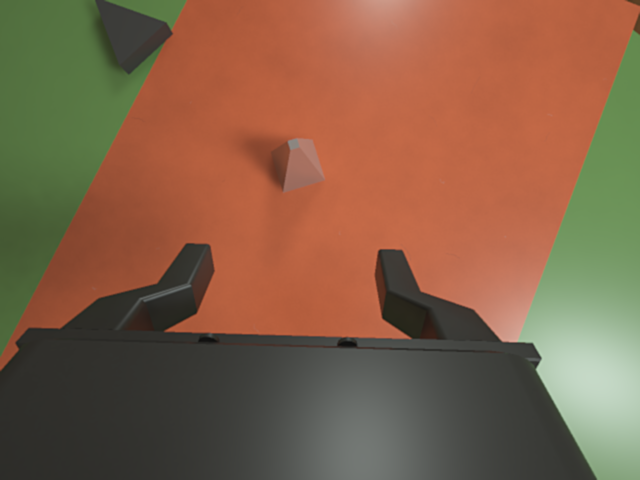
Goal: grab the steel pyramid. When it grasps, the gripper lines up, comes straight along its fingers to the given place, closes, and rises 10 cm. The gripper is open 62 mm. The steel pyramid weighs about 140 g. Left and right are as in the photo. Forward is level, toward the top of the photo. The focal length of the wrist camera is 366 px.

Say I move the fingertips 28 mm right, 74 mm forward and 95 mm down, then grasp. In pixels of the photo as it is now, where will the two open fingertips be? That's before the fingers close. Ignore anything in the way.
(300, 154) and (394, 157)

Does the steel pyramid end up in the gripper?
No

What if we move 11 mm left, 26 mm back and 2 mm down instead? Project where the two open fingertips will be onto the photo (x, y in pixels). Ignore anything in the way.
(183, 327) and (347, 332)

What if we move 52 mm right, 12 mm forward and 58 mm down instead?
(340, 242) and (454, 246)

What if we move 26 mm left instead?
(145, 258) and (308, 263)

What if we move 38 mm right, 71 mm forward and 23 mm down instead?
(312, 109) and (446, 113)

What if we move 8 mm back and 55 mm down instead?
(242, 279) and (359, 283)

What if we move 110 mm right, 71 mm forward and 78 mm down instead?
(432, 150) and (533, 153)

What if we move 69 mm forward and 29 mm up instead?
(193, 38) and (386, 44)

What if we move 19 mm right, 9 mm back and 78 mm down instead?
(283, 282) and (388, 285)
